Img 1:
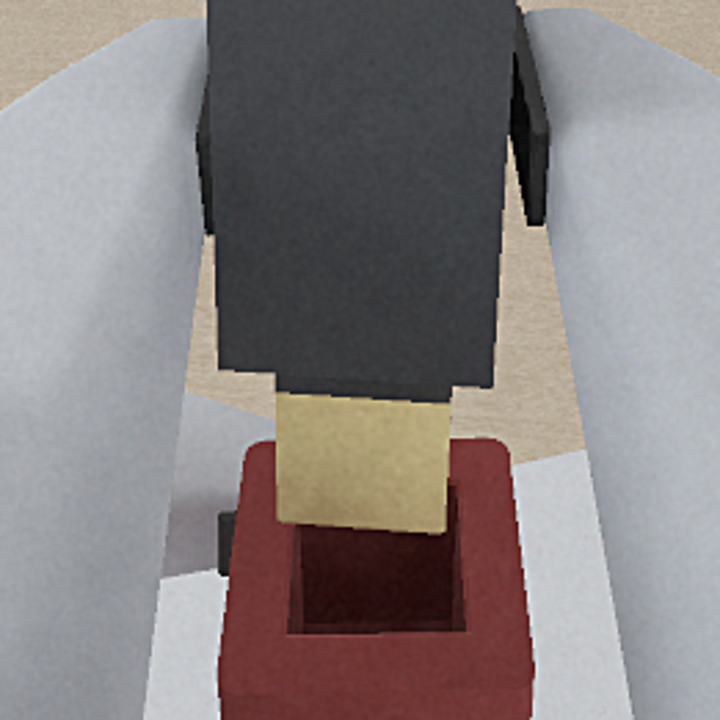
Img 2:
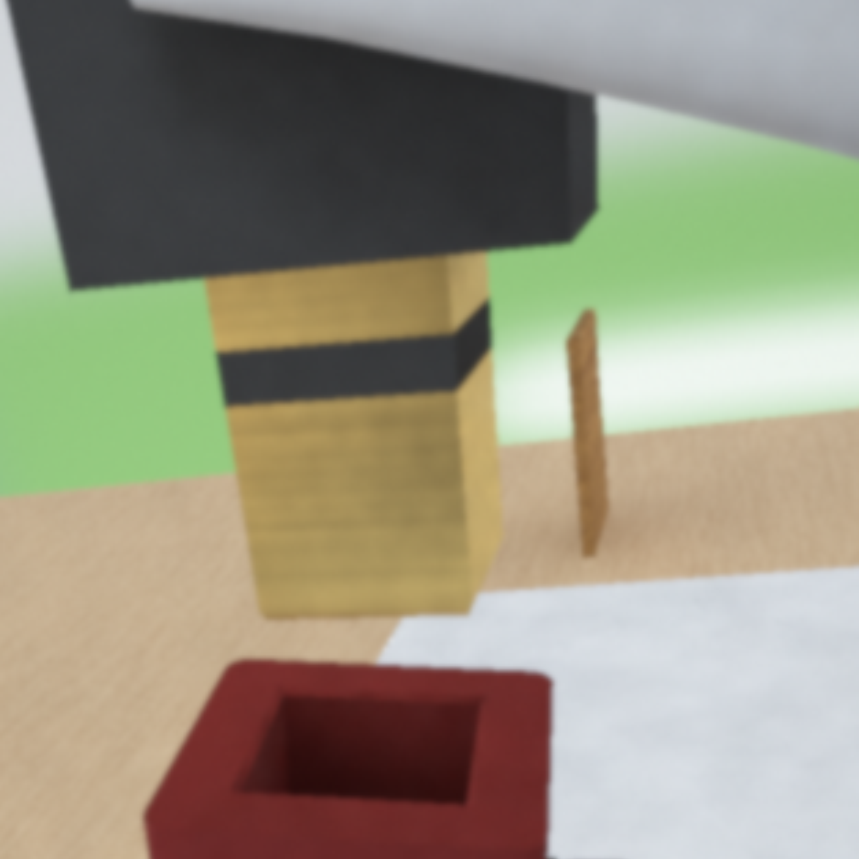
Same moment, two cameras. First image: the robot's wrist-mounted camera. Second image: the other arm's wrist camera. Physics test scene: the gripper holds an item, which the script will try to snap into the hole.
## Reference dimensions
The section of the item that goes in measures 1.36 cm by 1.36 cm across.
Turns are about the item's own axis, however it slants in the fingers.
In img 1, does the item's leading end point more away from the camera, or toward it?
Away
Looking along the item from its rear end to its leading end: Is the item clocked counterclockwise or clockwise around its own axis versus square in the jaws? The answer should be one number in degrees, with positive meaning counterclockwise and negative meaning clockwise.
-6.0
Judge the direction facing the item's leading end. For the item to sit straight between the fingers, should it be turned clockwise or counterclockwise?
Clockwise
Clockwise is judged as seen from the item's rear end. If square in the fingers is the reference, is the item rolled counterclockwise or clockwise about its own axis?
Clockwise
